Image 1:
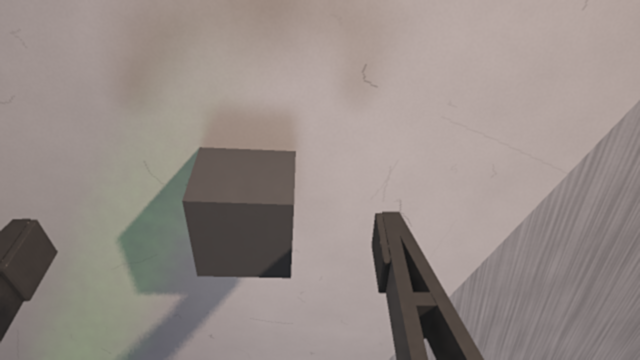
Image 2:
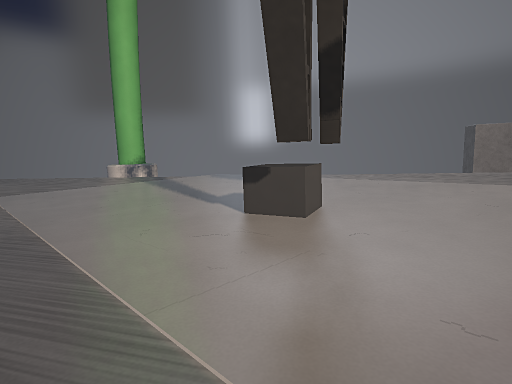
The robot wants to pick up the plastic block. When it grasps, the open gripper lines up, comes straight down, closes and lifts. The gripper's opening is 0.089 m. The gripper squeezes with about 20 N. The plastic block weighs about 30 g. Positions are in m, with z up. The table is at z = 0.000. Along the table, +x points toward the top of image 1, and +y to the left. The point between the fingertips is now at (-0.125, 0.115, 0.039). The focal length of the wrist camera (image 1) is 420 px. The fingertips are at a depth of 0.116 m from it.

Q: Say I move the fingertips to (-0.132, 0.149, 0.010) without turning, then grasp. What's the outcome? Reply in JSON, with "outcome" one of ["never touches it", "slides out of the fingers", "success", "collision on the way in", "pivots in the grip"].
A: {"outcome": "collision on the way in"}
